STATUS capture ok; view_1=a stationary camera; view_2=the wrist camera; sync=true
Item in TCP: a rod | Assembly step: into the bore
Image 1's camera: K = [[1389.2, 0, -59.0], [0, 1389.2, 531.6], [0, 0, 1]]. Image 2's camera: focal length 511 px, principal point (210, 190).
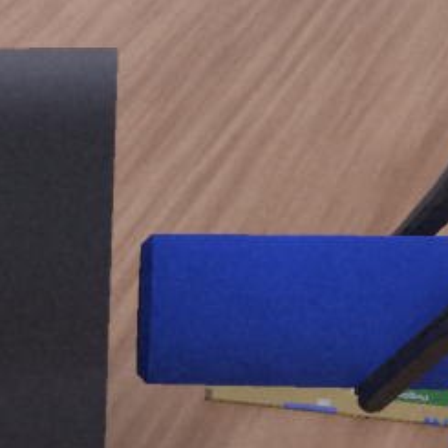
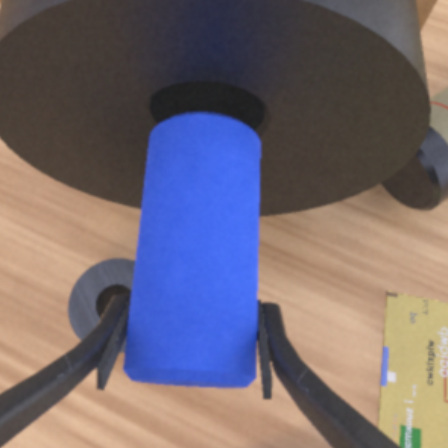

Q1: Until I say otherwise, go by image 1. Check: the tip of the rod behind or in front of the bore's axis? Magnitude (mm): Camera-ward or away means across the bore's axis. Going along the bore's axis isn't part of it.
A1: 0 mm
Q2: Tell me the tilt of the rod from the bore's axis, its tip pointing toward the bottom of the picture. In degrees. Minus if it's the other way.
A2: 0
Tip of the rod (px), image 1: (138, 309)
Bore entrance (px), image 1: (109, 308)
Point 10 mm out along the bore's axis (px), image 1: (159, 309)
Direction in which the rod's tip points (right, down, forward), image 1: [-0.99, -0.03, 0.11]
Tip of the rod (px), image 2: (205, 137)
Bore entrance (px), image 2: (206, 119)
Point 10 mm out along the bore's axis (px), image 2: (204, 151)
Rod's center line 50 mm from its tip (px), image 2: (193, 324)
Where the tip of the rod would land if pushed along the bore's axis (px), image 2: (206, 119)
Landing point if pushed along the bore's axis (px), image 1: (109, 308)
